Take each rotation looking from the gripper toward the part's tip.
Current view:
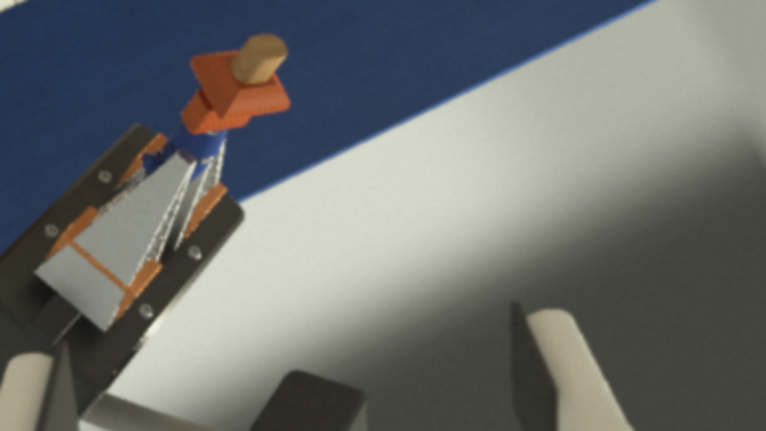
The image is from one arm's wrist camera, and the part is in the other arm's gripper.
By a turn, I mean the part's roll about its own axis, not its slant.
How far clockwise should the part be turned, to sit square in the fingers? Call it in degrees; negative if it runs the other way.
30

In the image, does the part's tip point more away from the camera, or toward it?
Toward

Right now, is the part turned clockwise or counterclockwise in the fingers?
Counterclockwise
